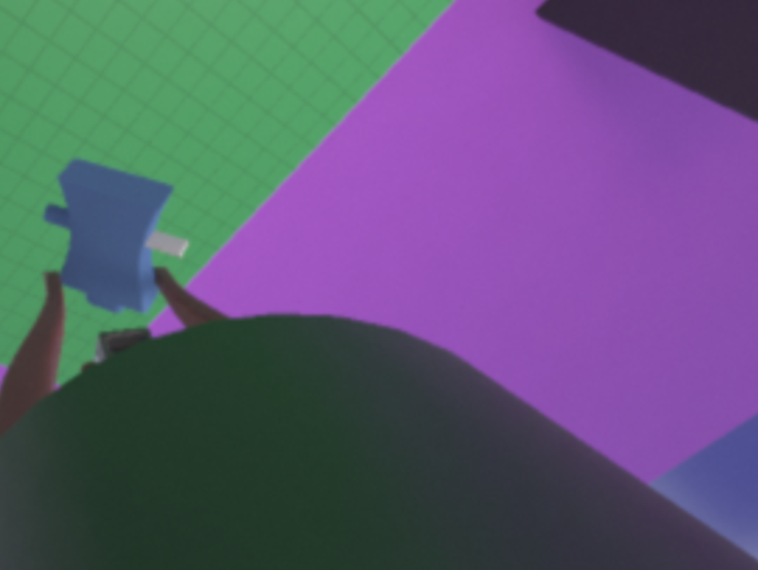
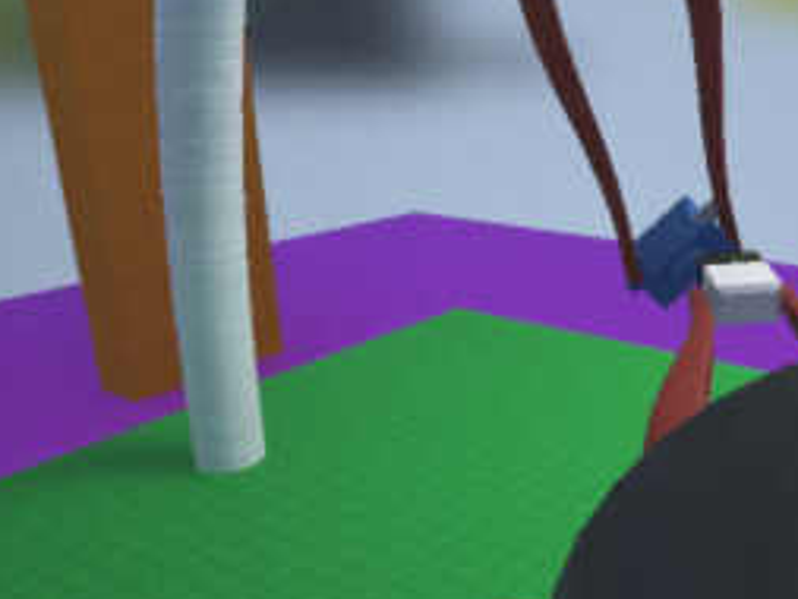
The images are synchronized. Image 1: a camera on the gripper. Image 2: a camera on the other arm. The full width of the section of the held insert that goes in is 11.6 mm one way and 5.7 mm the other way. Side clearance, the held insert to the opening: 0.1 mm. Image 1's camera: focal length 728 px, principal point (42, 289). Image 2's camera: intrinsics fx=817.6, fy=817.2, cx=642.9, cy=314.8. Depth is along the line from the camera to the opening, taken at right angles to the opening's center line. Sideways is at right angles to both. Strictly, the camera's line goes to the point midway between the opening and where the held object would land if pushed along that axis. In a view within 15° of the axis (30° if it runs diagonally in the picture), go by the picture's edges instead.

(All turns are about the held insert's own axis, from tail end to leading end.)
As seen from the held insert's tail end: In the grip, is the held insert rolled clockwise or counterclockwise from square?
Clockwise
